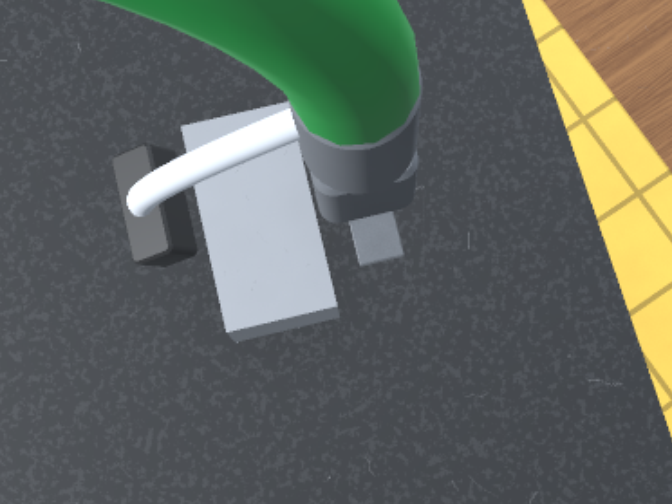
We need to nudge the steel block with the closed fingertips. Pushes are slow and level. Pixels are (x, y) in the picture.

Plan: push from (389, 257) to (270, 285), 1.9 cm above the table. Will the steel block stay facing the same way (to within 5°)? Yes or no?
No

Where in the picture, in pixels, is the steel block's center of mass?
(261, 223)
